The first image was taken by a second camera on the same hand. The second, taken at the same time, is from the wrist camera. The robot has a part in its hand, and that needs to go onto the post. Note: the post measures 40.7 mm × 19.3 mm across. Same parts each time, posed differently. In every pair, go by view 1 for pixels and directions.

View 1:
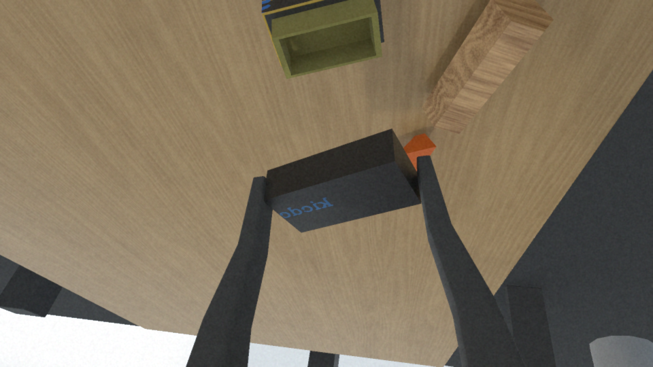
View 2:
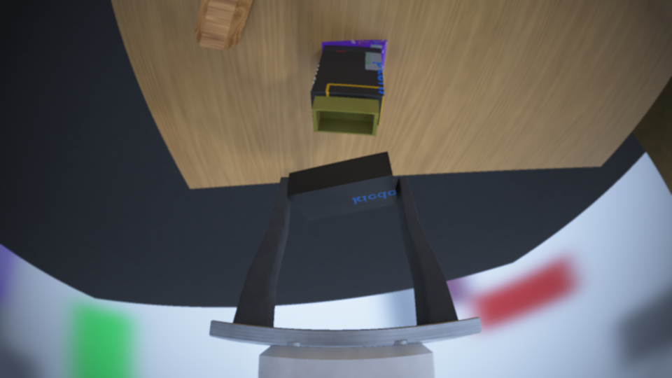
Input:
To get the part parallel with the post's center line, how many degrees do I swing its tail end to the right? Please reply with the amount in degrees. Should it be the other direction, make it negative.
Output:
7
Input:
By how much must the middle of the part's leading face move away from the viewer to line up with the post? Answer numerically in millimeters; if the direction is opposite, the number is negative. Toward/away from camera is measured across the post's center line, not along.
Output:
-13
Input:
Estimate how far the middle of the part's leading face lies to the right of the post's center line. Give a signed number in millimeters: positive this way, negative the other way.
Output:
-2
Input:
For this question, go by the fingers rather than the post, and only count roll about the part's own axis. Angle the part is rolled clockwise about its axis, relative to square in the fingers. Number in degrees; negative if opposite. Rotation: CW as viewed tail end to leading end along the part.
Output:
-17
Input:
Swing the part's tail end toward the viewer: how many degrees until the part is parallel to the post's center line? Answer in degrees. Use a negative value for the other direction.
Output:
0
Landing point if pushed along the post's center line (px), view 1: (328, 75)

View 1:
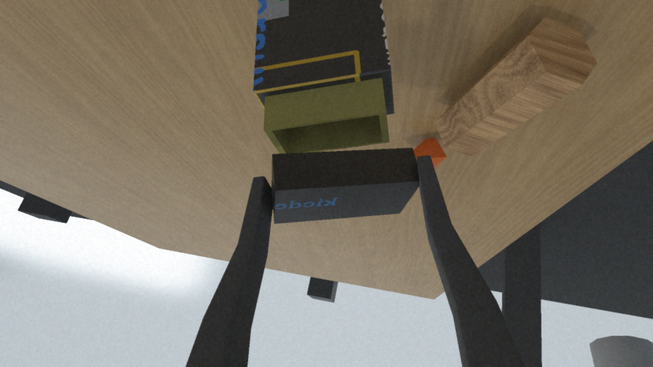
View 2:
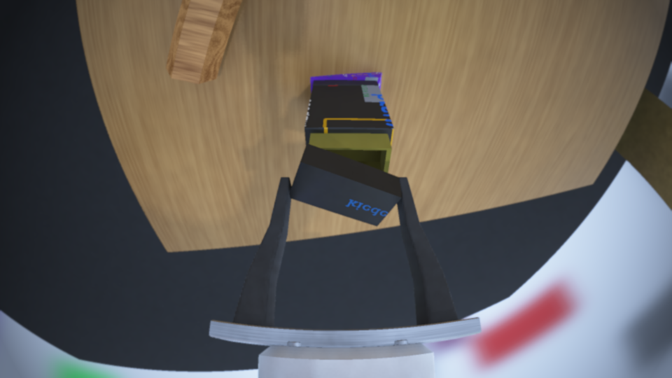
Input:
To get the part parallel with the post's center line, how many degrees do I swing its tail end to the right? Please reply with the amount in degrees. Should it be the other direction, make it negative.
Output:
-7
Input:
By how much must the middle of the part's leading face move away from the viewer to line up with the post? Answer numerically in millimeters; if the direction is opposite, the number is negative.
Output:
-1
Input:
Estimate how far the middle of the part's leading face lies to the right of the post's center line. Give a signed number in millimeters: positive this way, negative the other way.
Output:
3
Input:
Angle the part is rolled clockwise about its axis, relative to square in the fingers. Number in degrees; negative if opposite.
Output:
20
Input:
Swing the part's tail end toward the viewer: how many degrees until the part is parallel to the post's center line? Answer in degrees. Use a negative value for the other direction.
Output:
-4
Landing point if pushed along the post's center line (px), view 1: (336, 137)

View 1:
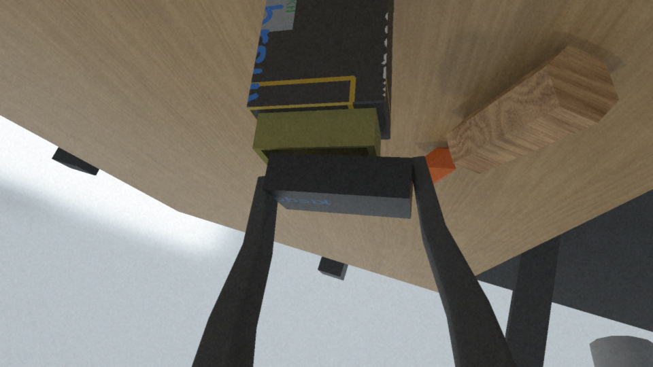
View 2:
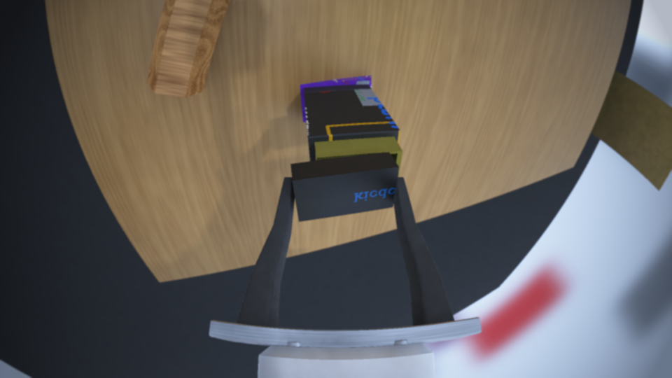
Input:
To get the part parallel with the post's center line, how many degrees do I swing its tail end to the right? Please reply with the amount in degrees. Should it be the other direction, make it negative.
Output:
3
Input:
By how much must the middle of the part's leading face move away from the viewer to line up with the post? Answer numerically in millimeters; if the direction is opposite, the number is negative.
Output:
3
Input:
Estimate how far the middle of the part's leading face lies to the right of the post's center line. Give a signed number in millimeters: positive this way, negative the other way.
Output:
9
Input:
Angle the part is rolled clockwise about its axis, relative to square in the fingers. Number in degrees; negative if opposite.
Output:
-1
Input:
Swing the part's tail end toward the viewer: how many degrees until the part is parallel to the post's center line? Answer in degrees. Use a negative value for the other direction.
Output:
3
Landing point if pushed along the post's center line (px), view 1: (345, 158)

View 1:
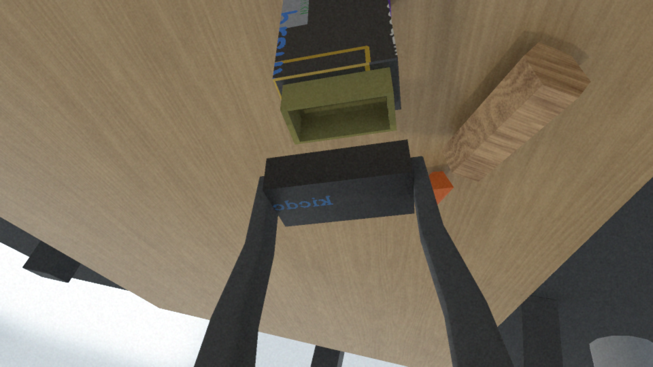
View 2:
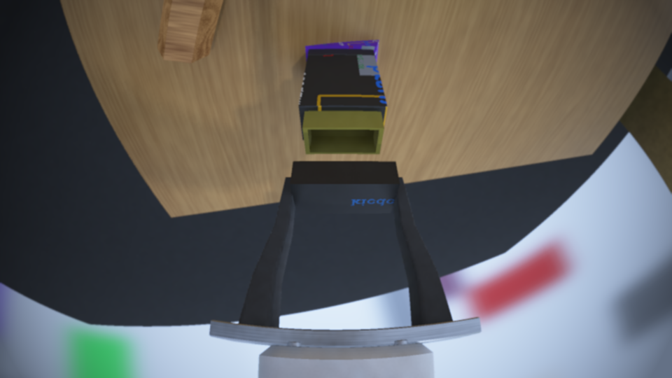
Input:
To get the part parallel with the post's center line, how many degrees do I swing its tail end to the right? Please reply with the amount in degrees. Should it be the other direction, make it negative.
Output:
0
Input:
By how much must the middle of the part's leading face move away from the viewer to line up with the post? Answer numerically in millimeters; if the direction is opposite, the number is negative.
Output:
0
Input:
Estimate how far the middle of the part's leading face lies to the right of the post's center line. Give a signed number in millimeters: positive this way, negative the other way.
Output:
0
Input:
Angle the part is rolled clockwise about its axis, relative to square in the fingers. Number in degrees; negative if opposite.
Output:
0
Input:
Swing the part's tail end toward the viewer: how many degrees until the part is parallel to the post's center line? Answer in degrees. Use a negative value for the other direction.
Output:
0
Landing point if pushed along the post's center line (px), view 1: (340, 120)

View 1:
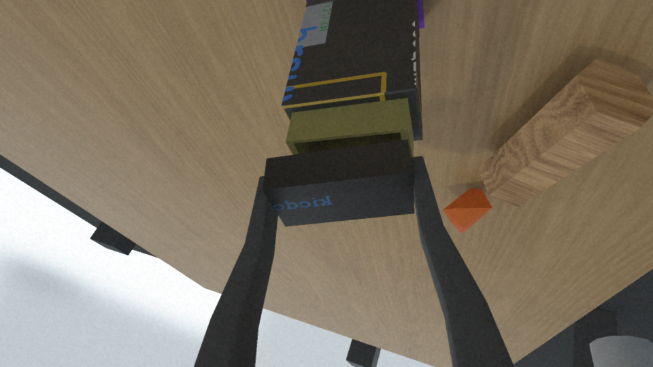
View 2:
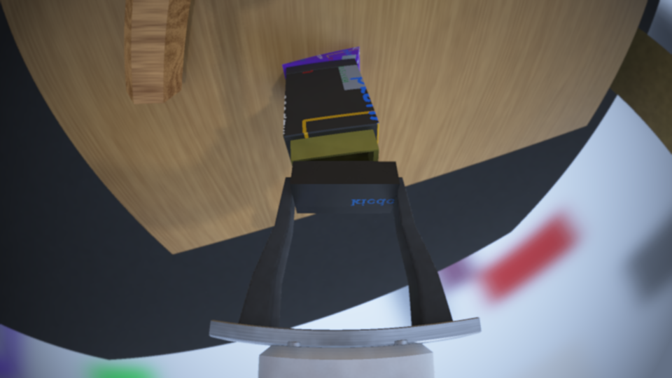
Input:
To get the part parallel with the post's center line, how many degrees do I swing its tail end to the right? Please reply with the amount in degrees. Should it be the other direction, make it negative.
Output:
-6
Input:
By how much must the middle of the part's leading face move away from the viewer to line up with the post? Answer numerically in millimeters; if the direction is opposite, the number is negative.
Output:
-1
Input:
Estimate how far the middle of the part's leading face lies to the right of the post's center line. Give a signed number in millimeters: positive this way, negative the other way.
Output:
-2
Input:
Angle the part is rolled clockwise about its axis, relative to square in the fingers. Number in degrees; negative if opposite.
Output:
0
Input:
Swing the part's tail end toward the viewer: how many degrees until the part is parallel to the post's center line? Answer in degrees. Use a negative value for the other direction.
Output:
-2
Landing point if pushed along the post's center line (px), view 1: (343, 155)

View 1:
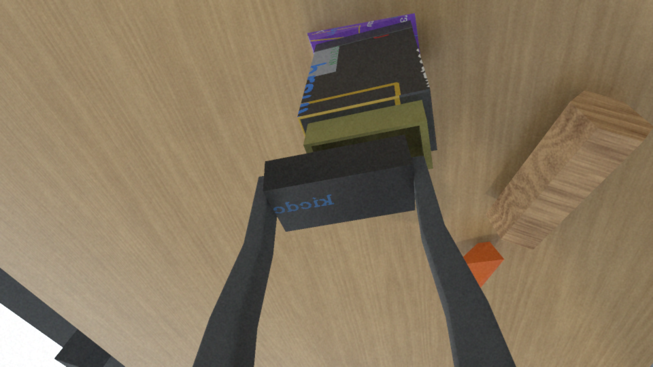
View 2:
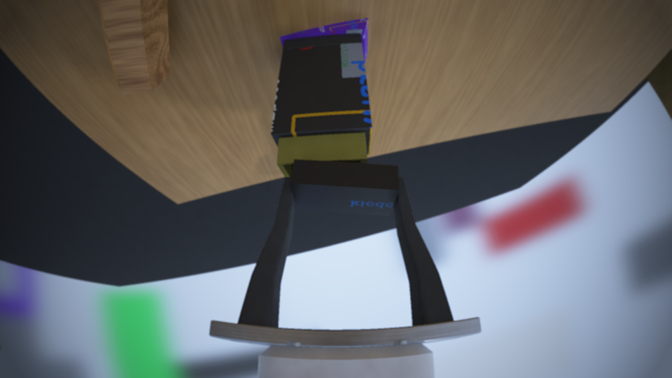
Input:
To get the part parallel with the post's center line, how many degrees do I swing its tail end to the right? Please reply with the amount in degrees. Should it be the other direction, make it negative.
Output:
-7
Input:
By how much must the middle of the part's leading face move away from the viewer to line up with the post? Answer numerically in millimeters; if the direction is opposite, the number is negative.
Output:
-3
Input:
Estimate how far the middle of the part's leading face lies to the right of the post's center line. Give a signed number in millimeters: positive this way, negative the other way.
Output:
-10
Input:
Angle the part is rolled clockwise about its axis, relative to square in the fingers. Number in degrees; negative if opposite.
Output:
0
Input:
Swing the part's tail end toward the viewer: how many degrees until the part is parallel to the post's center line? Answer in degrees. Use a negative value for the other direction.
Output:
10
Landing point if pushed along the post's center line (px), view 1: (340, 163)
